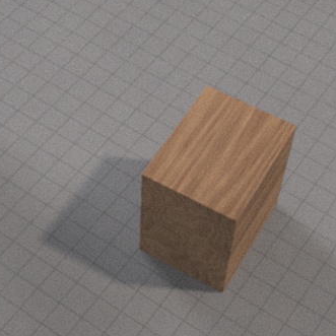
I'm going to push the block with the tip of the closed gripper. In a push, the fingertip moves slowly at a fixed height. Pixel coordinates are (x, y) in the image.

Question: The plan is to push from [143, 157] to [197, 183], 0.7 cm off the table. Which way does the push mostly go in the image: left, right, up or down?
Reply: right

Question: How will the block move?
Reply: It slides, and turns clockwise by about 20° (seen from above).
